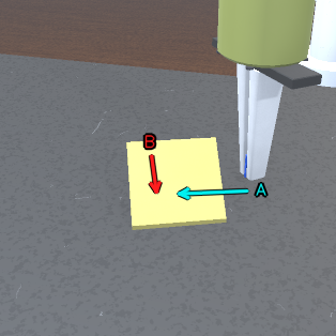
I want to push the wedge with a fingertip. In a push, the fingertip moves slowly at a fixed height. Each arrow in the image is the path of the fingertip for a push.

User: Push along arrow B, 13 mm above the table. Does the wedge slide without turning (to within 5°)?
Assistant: No
